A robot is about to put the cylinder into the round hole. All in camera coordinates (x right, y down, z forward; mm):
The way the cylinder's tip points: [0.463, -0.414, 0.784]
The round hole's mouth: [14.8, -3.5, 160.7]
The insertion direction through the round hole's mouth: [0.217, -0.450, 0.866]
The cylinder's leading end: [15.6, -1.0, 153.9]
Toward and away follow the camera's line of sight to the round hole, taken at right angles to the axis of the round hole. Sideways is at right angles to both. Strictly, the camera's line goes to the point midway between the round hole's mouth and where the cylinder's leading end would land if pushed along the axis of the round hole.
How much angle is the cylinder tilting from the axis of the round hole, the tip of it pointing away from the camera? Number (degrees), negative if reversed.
-4

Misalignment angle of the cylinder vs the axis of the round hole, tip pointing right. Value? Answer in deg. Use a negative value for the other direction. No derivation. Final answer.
15

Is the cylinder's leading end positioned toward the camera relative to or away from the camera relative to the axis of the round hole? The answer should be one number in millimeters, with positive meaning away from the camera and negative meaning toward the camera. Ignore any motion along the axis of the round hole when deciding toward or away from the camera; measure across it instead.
-1.5

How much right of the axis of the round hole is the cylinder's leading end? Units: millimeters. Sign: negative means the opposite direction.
2.0
